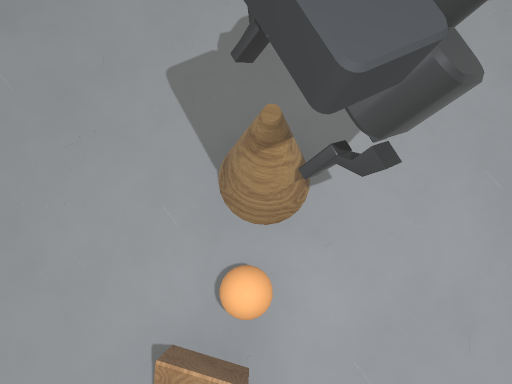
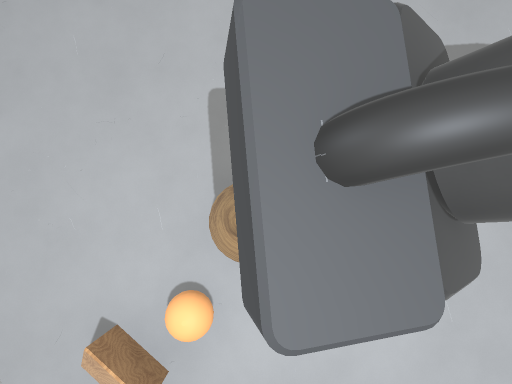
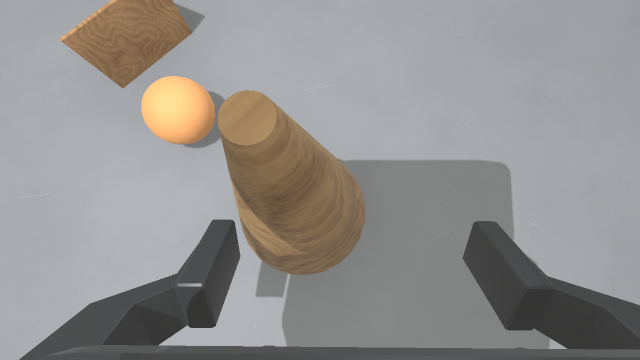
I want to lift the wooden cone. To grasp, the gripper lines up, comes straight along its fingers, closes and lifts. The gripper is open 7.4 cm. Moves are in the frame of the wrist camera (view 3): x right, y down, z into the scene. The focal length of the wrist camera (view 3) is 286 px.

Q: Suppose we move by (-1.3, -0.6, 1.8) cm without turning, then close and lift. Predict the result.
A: It's held firmly, and lifts cleanly.
